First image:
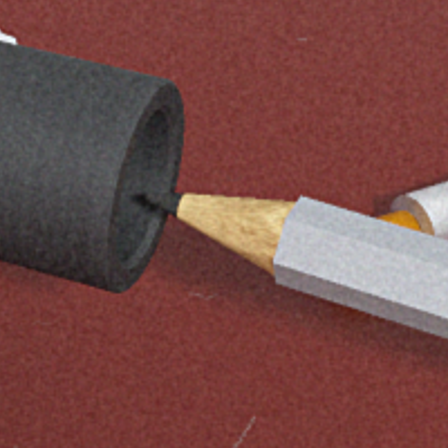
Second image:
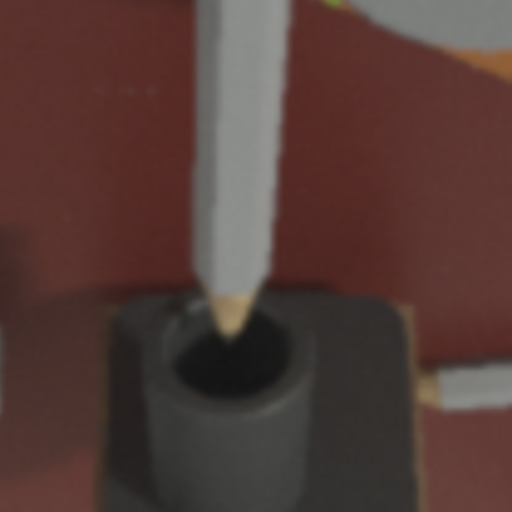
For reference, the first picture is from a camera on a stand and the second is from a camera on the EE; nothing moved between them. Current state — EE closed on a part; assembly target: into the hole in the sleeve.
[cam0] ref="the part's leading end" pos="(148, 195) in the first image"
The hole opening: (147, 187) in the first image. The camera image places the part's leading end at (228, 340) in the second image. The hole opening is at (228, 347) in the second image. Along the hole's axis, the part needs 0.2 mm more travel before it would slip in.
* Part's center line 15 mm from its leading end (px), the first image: (282, 237)
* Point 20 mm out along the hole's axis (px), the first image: (331, 234)
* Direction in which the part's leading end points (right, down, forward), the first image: [-0.85, -0.26, 0.47]
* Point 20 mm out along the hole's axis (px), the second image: (227, 260)
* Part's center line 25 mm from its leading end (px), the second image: (233, 224)
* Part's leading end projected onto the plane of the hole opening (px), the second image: (228, 341)
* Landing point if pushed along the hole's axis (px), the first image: (146, 195)
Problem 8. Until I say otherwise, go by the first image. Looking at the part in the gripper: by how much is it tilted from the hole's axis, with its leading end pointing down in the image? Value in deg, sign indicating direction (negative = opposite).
-3
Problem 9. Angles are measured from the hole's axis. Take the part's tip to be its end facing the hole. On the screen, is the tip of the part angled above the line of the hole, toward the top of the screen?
Yes
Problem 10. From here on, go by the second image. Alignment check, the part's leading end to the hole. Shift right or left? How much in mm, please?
0.0 mm
